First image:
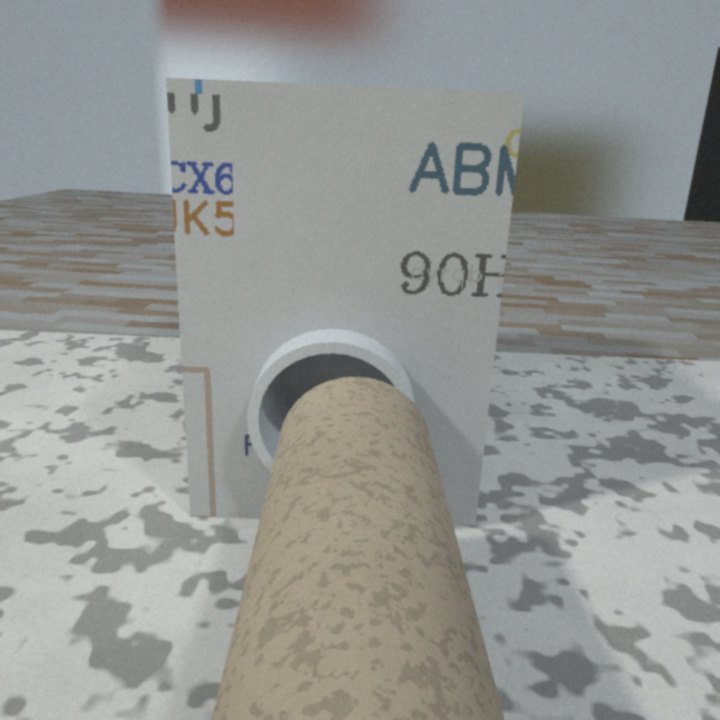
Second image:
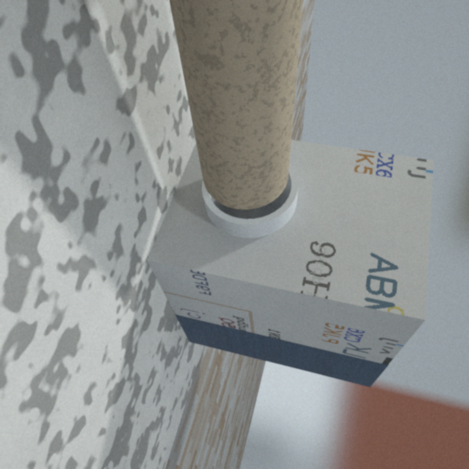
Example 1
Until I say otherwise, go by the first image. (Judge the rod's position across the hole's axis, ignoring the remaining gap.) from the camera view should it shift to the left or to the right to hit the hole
to the left

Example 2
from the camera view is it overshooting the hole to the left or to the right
to the right

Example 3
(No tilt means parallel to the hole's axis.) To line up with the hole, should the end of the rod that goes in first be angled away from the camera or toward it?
toward

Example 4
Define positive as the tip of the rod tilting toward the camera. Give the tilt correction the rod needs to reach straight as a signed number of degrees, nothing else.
2

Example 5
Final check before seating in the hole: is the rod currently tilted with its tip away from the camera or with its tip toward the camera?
It is tilted with its tip 2° away from the camera.
